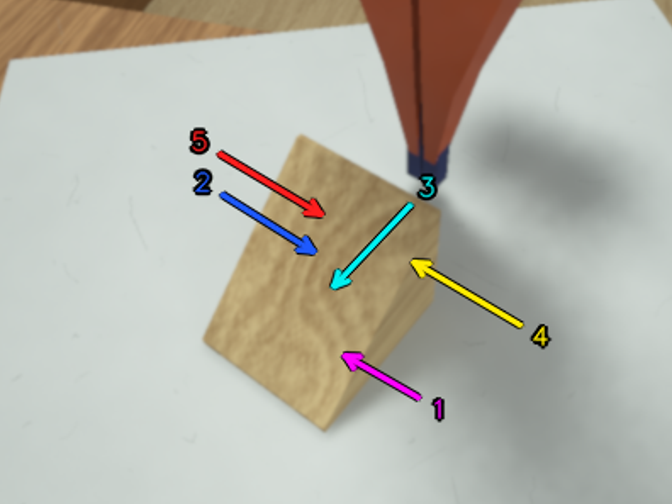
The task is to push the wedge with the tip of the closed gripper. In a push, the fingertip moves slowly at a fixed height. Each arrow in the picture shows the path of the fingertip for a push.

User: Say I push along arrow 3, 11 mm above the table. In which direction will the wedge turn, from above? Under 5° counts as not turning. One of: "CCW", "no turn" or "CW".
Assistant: no turn
